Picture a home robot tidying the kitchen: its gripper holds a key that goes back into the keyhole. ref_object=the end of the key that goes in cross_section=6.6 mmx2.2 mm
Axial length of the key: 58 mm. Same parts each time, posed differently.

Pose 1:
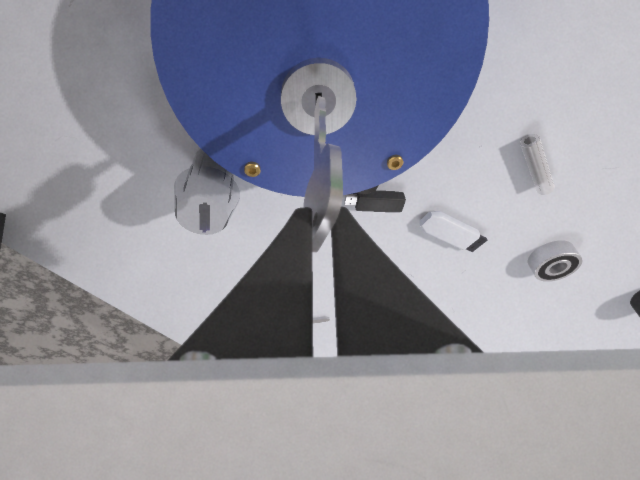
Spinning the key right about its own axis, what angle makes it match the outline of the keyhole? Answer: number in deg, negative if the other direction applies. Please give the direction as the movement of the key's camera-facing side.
-19
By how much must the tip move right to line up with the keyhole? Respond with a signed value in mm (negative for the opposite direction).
-0.7
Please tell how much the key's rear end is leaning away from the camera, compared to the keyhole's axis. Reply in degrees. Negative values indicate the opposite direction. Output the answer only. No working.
8
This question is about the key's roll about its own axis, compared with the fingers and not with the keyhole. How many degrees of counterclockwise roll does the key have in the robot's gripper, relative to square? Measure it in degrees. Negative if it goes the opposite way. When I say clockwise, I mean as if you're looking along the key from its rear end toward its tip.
-19
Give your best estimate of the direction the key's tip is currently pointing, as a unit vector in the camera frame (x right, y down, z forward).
[0.00, -0.82, 0.57]

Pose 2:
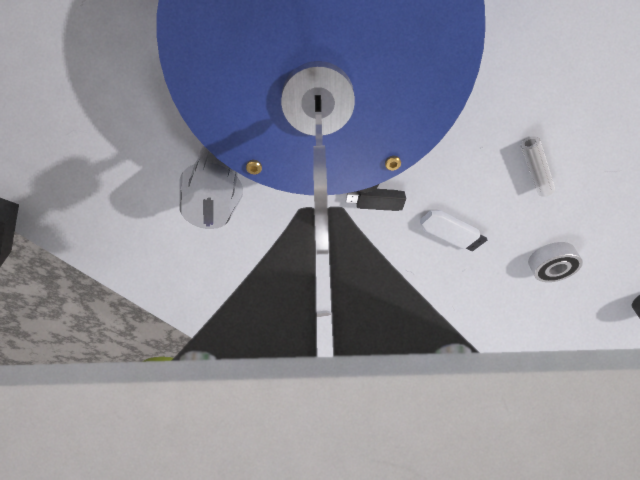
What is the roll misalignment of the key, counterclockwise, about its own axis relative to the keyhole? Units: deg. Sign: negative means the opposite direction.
0
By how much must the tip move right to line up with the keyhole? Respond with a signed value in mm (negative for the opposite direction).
0.0
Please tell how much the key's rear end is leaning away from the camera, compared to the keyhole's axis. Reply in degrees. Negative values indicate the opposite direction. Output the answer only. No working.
0
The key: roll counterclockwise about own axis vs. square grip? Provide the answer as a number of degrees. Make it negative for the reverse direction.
0
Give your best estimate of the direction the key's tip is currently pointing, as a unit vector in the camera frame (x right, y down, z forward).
[-0.02, -0.73, 0.68]

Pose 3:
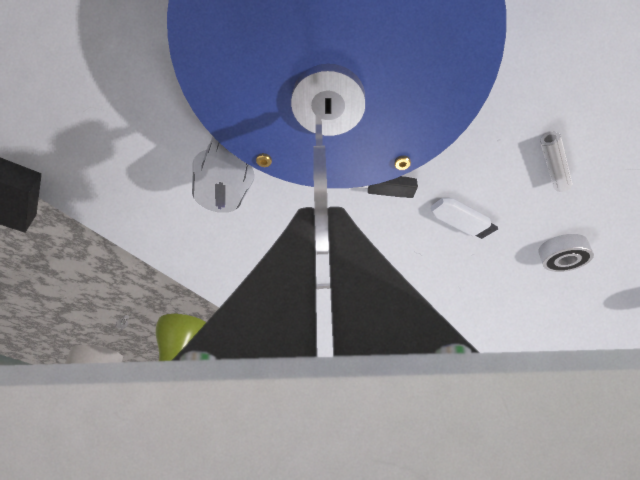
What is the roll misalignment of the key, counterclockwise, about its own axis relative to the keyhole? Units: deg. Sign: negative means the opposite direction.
0
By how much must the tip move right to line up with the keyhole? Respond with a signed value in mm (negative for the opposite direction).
3.2
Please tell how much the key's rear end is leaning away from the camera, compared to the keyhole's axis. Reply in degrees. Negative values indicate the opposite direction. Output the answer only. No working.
-7
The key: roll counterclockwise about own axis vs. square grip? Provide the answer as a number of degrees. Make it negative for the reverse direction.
0
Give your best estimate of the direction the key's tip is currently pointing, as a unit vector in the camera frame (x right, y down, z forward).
[-0.02, -0.73, 0.68]

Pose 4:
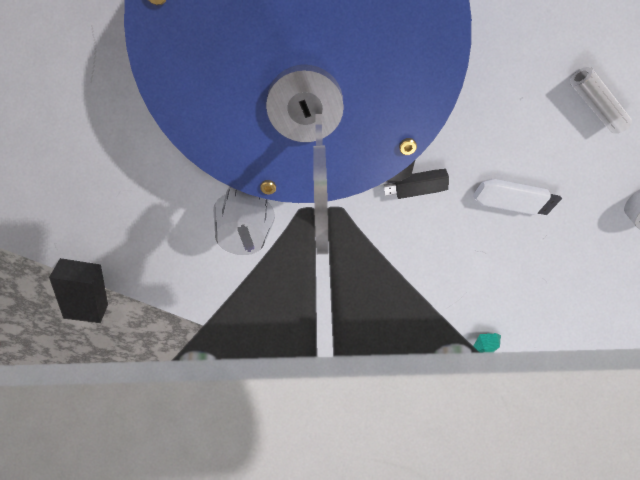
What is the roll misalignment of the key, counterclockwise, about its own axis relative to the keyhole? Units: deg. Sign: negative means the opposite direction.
-18
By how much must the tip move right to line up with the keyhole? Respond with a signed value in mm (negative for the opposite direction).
-4.7
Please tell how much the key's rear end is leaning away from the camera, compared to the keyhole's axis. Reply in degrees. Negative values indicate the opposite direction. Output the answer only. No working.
0
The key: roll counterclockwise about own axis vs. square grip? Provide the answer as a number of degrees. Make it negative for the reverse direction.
0
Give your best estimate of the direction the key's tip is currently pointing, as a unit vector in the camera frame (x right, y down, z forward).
[-0.02, -0.73, 0.68]

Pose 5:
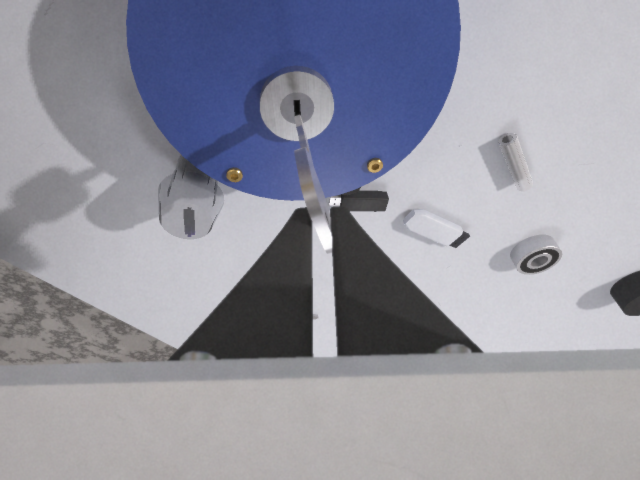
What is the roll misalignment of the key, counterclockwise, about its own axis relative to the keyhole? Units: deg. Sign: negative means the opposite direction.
15
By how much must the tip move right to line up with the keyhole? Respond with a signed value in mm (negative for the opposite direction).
0.0
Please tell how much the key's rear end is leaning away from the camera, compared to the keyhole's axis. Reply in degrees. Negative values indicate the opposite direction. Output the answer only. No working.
0
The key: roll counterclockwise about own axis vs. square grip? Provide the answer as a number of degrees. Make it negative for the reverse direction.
15
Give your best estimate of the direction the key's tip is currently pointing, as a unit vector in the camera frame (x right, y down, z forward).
[-0.15, -0.72, 0.67]

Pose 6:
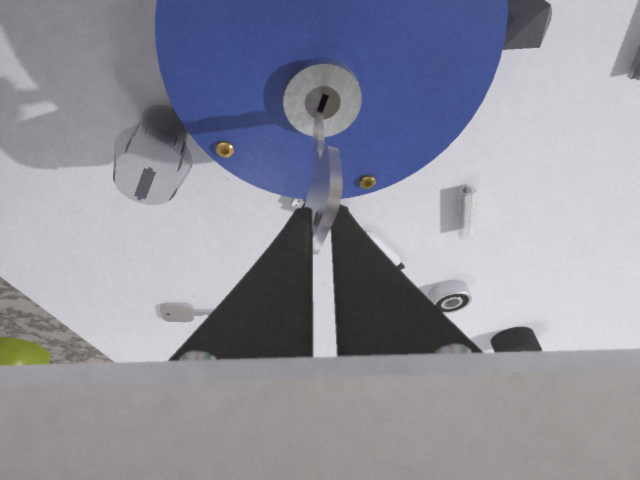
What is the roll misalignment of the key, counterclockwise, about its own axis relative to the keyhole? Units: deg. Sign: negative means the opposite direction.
2
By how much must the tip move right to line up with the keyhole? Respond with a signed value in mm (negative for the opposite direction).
2.2
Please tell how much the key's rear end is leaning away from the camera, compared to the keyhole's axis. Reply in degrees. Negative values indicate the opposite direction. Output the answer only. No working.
-2
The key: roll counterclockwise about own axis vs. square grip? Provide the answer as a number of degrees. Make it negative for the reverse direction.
-18
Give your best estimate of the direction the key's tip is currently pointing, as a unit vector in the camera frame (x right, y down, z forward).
[-0.02, -0.73, 0.68]

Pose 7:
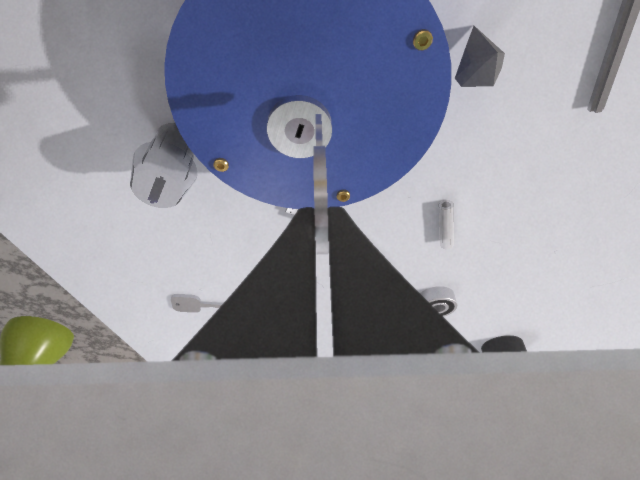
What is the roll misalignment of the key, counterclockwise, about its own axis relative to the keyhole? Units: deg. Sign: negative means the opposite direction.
20
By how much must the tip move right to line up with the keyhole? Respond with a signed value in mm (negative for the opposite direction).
-7.2
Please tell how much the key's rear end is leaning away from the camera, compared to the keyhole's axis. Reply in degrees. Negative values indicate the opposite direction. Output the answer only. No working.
-1
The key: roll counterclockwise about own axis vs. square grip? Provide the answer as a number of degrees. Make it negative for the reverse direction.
0
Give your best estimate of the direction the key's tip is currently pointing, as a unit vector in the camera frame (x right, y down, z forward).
[-0.02, -0.73, 0.68]

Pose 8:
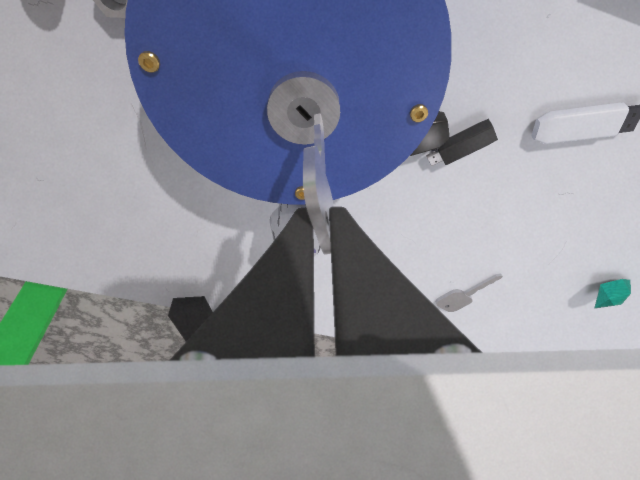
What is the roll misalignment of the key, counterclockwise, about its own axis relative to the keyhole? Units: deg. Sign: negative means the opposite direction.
-27
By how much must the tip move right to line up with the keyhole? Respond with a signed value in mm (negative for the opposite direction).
-5.3
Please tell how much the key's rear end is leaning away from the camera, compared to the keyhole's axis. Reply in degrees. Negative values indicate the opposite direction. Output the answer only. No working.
0
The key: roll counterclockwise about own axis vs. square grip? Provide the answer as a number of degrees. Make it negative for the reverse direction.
13
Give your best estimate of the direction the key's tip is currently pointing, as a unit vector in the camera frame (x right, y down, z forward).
[-0.02, -0.73, 0.68]
